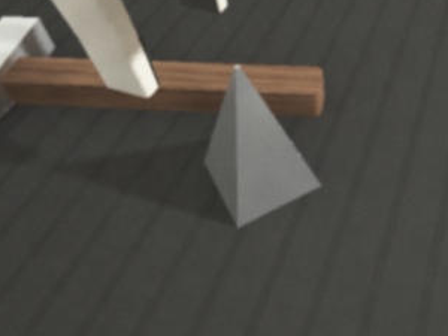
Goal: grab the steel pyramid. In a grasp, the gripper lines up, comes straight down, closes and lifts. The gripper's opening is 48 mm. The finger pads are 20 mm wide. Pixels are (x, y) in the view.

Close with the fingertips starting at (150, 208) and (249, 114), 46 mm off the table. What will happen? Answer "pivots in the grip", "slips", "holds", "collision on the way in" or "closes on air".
collision on the way in
